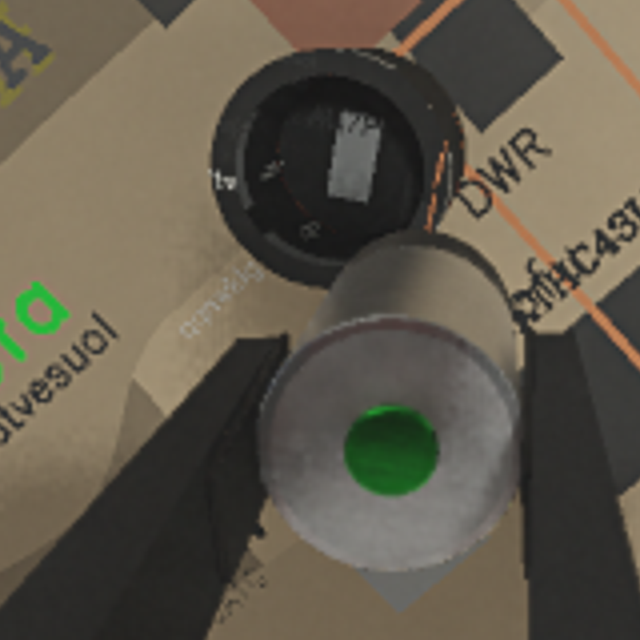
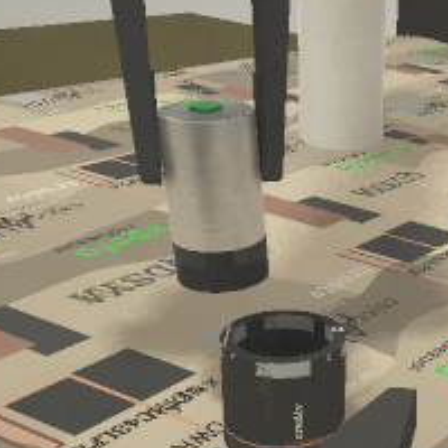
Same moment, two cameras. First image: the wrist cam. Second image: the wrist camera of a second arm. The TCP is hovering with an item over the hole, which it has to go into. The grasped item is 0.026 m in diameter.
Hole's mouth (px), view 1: [329, 172]
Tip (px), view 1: [420, 320]
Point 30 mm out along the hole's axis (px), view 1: [281, 201]
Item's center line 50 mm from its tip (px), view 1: [392, 448]
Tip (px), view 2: [224, 275]
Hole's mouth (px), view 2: [283, 335]
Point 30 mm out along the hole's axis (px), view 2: [282, 238]
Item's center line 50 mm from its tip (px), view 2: [205, 109]
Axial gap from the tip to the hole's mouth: 11.7 mm
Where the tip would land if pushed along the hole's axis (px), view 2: [225, 311]
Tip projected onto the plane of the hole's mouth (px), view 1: [429, 301]
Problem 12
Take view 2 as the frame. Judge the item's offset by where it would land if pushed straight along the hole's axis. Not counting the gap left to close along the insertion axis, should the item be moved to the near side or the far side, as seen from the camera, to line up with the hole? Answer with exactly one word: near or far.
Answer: near
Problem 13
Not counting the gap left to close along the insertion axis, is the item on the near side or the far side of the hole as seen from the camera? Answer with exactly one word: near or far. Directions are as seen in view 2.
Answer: far
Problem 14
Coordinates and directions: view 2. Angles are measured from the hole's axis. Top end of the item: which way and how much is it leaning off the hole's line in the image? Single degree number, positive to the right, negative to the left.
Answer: -3°
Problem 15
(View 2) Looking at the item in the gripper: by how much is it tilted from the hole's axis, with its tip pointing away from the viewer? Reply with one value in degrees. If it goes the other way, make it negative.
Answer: +1
